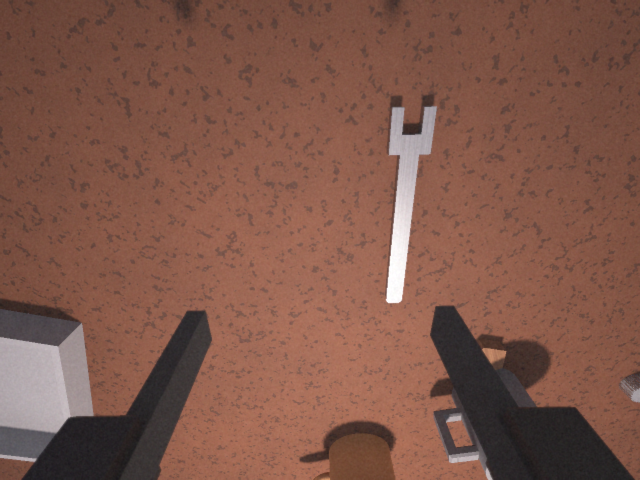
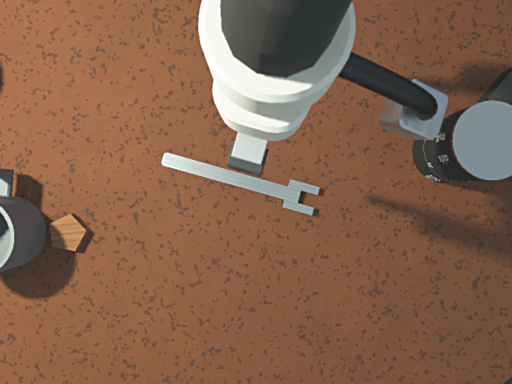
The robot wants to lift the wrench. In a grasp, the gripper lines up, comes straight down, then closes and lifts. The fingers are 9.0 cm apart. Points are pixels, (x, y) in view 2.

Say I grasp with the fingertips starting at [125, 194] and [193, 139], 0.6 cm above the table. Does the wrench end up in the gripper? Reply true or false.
false
